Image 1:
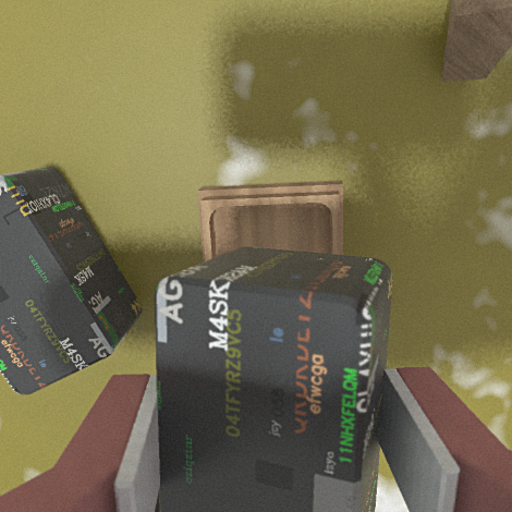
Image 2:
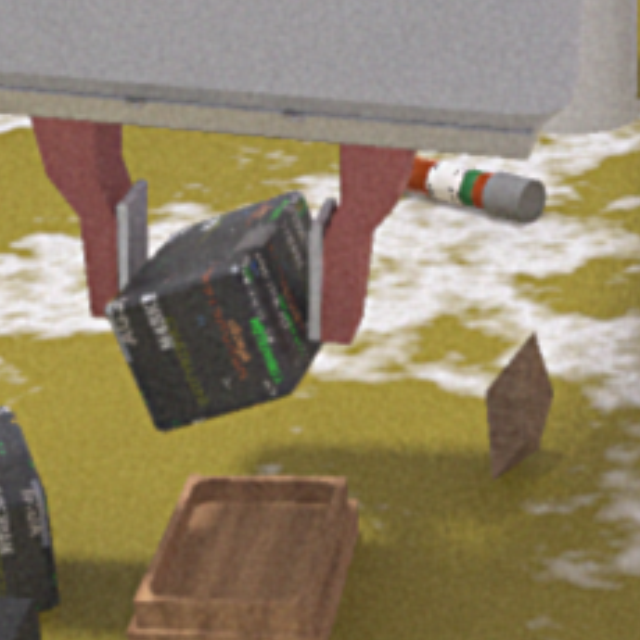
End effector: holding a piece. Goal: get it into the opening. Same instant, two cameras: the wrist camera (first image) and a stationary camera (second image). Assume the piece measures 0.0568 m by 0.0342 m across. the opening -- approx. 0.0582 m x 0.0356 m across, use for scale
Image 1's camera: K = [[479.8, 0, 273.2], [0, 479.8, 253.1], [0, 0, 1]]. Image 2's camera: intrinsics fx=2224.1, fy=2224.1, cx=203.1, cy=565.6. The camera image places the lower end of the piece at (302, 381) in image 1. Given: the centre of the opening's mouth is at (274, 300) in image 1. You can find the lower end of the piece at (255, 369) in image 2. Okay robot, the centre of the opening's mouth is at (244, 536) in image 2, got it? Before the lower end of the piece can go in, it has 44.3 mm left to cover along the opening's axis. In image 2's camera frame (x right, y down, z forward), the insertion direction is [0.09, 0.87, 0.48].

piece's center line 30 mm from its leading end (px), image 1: (249, 462)
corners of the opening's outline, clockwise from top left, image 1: (208, 207), (332, 201), (334, 384), (222, 388)
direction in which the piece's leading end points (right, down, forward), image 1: [0.33, -0.17, 0.93]
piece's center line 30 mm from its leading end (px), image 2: (205, 247)
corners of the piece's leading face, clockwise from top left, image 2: (223, 346), (347, 308), (292, 395), (157, 435)
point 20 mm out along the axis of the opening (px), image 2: (238, 460)
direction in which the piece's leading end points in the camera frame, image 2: [0.38, 0.87, 0.32]
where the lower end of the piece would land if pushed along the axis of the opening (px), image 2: (269, 542)
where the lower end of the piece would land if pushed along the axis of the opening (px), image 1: (295, 307)

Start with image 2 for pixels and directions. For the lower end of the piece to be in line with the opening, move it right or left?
left

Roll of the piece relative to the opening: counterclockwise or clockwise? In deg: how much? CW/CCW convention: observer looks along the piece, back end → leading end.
clockwise, 3°

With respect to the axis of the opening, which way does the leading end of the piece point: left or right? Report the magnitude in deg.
right, 17°

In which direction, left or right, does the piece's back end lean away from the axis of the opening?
left

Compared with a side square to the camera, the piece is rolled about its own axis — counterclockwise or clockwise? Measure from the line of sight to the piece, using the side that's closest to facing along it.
clockwise

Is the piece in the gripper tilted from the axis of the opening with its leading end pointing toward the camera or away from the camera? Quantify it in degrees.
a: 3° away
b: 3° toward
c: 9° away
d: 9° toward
d

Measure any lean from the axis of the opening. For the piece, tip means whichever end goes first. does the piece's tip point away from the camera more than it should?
no

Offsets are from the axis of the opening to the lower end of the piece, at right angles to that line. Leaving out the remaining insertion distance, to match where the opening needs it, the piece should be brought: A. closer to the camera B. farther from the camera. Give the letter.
B

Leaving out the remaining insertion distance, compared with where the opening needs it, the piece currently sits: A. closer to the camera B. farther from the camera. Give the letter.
A
